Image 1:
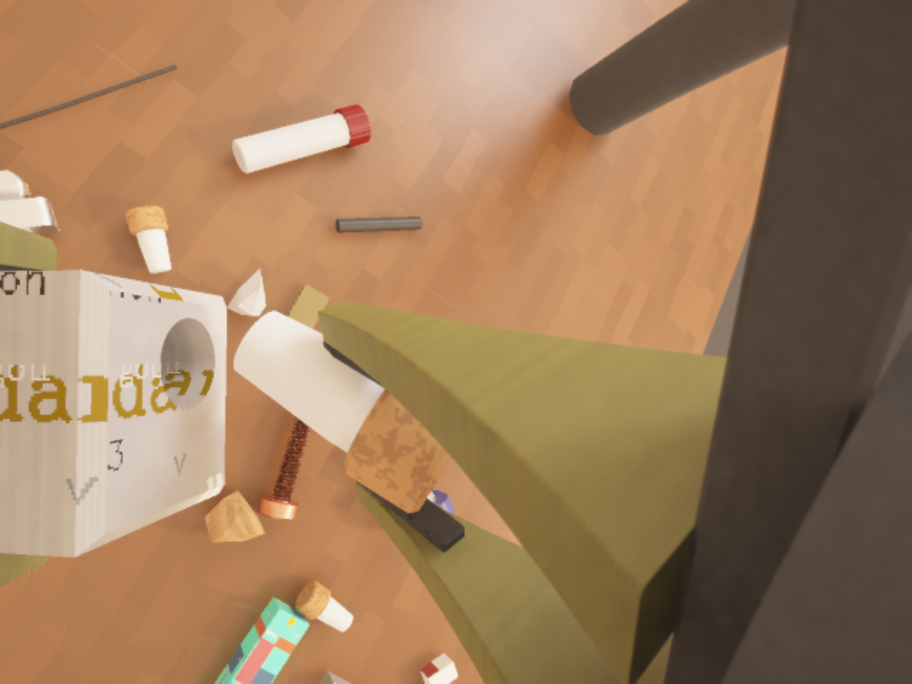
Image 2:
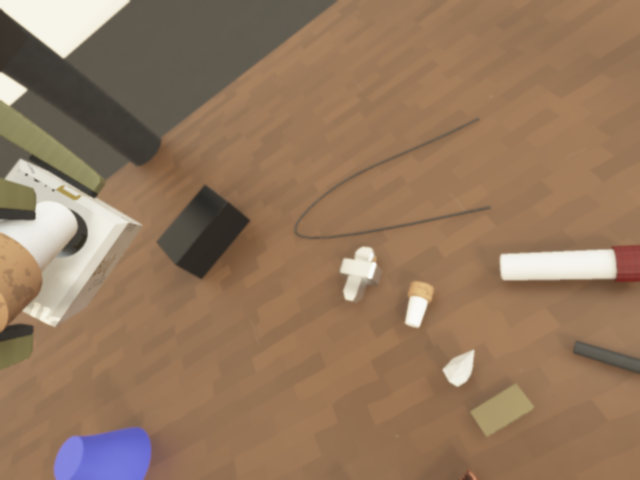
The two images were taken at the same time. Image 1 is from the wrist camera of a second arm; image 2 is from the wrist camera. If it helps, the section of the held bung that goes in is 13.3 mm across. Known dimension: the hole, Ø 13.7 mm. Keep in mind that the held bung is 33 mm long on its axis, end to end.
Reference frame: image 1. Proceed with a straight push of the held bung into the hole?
No. Tilt the held bung's back end 31 deg toward the top of the picture and 3 deg nearer to the camera, pivoting on its leading end. Move the held bung 3.3 mm toward the bottom of the picture. Then slide it straight in.
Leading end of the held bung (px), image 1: (257, 341)
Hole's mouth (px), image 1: (189, 363)
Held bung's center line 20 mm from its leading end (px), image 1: (370, 411)
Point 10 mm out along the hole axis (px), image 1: (252, 363)
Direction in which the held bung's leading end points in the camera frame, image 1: [-0.86, -0.51, 0.07]
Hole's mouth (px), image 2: (59, 232)
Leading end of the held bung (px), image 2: (54, 221)
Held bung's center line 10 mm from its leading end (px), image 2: (29, 240)
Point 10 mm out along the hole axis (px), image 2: (45, 232)
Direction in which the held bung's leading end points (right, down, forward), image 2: [-0.04, -0.46, 0.89]
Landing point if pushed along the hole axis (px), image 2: (68, 223)
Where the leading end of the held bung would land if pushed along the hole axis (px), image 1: (191, 341)
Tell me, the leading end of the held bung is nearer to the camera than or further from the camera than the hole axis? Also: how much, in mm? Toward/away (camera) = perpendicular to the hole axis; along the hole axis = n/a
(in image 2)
Nearer, 1.9 mm
